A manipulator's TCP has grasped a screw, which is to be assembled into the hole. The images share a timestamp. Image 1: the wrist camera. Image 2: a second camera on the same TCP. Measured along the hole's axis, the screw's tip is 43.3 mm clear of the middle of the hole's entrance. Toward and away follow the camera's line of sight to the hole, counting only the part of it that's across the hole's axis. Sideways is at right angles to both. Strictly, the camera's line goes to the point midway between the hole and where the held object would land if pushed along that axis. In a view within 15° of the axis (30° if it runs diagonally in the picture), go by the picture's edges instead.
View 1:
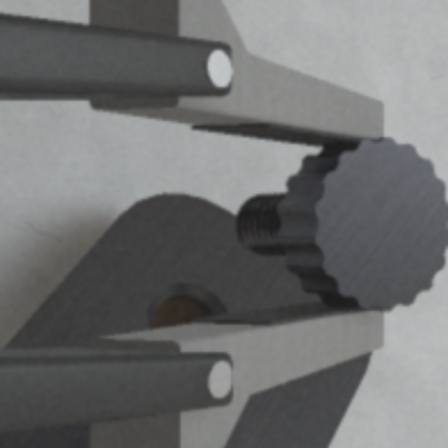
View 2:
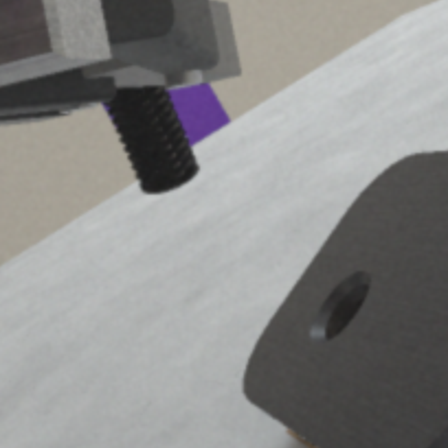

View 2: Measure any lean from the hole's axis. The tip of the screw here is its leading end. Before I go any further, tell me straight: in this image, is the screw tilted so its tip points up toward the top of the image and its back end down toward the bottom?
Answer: No
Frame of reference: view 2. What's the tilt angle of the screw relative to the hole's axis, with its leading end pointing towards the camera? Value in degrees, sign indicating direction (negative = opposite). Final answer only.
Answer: -13.2
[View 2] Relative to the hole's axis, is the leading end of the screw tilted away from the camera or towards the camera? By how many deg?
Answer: 13.2 degrees away
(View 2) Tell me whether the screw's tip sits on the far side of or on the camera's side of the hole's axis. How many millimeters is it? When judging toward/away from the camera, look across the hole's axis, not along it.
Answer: 1.1 mm to the camera's side
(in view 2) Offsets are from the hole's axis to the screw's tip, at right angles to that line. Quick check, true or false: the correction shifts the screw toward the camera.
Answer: False
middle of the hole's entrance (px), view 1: (189, 319)
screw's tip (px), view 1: (262, 224)
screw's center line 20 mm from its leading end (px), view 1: (327, 224)
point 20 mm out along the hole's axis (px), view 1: (224, 279)
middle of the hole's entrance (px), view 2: (340, 306)
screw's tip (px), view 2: (171, 179)
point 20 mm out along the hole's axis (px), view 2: (266, 247)
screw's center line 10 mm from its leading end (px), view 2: (151, 133)
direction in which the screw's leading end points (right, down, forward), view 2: [0.29, 0.90, 0.32]
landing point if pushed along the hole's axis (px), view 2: (338, 312)
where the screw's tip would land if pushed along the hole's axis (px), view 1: (181, 318)
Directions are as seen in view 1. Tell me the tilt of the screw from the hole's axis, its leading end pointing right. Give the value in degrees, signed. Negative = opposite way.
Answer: -24.9
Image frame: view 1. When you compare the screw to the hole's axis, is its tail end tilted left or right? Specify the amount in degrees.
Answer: 24.9 degrees right
